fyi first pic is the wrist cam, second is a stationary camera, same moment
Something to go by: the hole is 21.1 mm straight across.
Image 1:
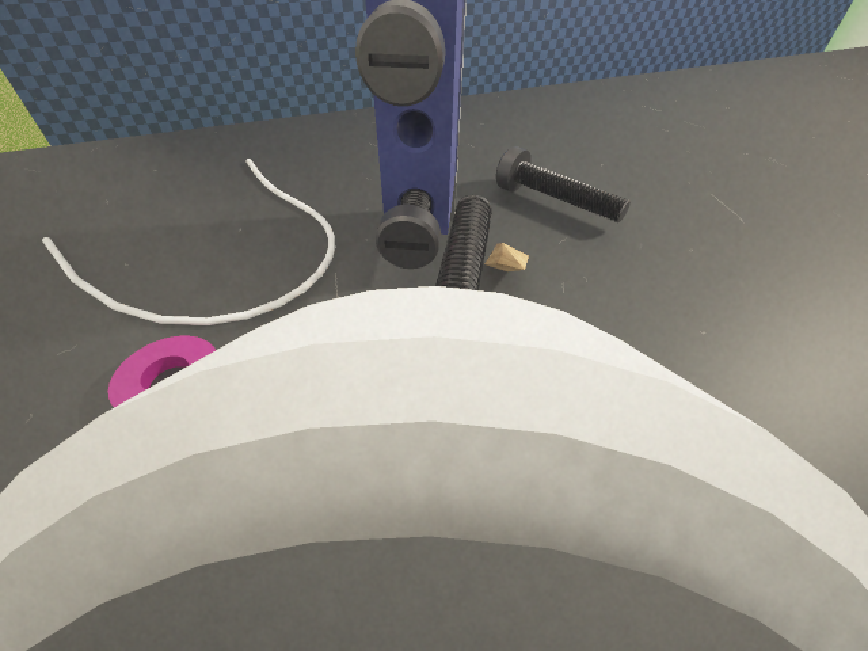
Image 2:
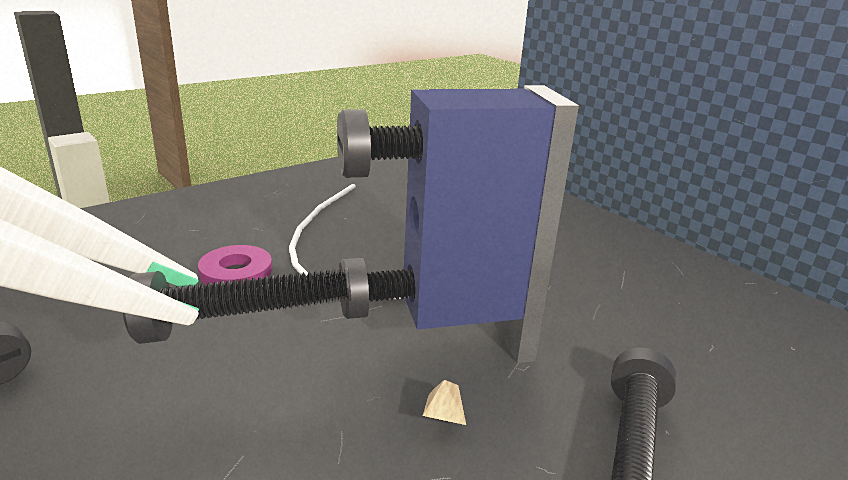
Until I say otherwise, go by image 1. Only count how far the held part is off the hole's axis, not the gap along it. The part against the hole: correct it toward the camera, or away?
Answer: toward the camera
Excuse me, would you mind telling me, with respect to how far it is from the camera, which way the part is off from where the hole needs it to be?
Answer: Too far from the camera
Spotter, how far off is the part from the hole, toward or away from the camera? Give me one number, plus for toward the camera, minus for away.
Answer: -15.8 mm
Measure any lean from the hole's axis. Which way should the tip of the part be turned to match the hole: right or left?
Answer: Left
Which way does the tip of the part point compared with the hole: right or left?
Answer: Right
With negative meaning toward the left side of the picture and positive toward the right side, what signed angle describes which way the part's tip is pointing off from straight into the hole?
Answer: +5°
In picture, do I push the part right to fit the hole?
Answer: No
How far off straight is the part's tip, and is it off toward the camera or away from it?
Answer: 6°, toward the camera
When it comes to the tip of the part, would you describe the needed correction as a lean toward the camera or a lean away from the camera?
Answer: Away
